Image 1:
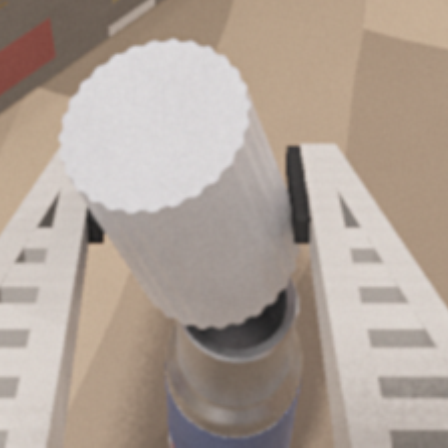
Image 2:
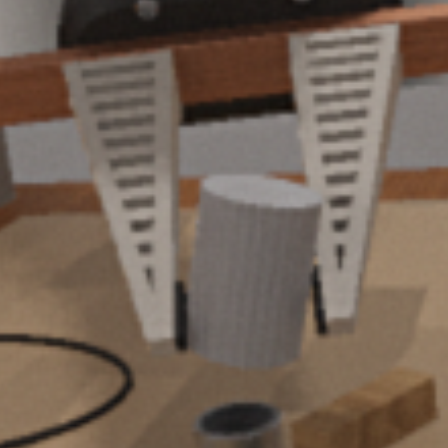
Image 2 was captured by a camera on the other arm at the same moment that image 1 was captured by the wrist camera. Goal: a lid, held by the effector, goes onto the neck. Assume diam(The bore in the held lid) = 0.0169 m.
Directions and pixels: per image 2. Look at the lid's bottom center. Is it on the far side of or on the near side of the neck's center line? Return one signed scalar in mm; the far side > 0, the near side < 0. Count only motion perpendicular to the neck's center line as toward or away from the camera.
-0.7

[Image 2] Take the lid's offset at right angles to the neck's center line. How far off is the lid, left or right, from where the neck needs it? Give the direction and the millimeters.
2.8 mm right

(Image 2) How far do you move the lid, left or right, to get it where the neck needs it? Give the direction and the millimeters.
2.8 mm left

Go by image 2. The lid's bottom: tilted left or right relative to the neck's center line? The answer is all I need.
left

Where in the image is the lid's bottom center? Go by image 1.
(217, 244)

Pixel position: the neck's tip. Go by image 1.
(237, 298)

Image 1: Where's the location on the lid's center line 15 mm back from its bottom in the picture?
(185, 184)

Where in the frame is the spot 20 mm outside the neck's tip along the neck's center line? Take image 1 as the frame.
(241, 225)

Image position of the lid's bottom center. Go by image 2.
(241, 345)

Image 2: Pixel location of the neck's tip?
(237, 418)

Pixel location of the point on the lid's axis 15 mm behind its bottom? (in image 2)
(252, 264)

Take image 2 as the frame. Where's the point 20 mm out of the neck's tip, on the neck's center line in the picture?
(221, 315)

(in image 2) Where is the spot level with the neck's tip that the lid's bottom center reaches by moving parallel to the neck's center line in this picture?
(252, 417)

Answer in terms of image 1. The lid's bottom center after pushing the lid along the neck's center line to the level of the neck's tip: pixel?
(216, 295)
